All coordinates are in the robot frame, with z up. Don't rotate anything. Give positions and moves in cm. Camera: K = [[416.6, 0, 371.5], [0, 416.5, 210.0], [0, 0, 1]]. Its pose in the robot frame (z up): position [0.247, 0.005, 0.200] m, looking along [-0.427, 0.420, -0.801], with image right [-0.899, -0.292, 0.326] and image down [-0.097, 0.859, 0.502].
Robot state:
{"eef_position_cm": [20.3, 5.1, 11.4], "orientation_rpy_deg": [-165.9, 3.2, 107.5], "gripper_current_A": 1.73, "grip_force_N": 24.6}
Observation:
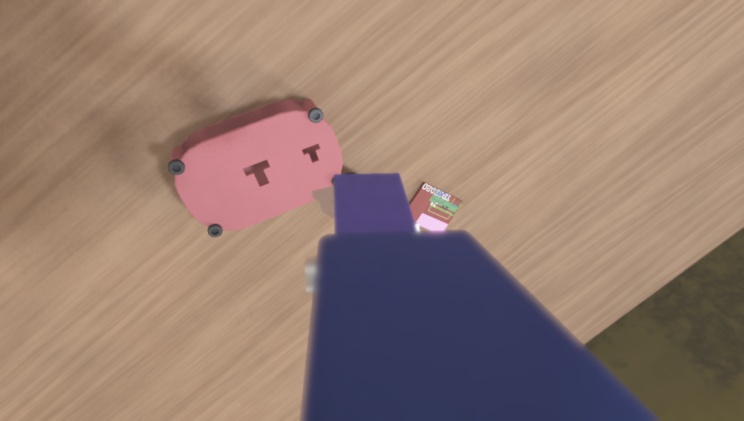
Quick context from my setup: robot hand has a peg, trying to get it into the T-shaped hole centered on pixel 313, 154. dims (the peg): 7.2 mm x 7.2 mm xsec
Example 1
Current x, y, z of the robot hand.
[20.3, 5.1, 11.4]

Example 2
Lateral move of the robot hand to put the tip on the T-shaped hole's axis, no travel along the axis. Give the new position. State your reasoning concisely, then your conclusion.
Now at [20.3, 5.1, 11.4]
Move by [-1.0, 0.7, 0.0]
x: 20.3 - 1.0 = 19.3
y: 5.1 + 0.7 = 5.8
z: 11.4 + 0.0 = 11.4
=> [19.3, 5.8, 11.4]

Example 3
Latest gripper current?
1.73 A
